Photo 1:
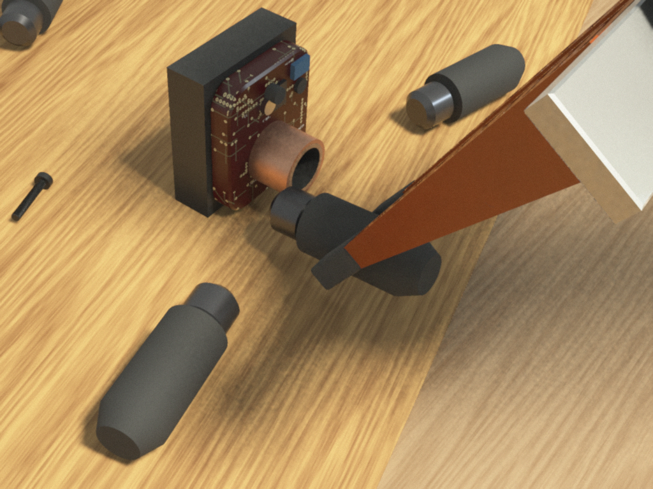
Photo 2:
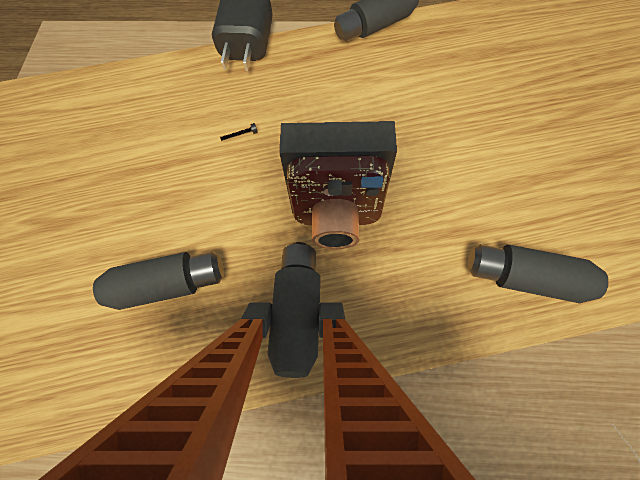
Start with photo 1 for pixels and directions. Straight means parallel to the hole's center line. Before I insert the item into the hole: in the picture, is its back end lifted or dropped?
Lifted
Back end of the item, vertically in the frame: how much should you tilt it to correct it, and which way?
3°, down
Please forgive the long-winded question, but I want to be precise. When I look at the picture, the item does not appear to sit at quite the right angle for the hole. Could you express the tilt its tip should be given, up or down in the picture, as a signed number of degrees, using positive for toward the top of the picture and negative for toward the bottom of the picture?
+3°
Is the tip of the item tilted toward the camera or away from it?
away
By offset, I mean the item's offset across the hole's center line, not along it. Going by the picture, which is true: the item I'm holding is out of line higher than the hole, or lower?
lower
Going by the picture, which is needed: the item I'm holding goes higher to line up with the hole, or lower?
higher
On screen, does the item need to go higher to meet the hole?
Yes
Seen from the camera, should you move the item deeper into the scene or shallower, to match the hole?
Deeper
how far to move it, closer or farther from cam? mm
farther, 8.3 mm
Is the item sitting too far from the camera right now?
No
